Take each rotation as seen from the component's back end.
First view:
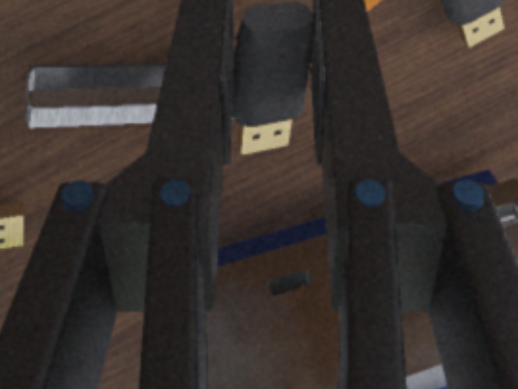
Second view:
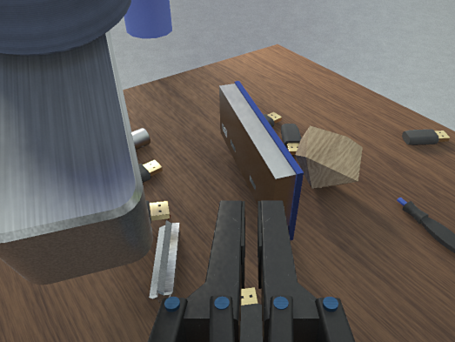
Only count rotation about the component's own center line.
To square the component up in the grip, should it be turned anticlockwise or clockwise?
Clockwise
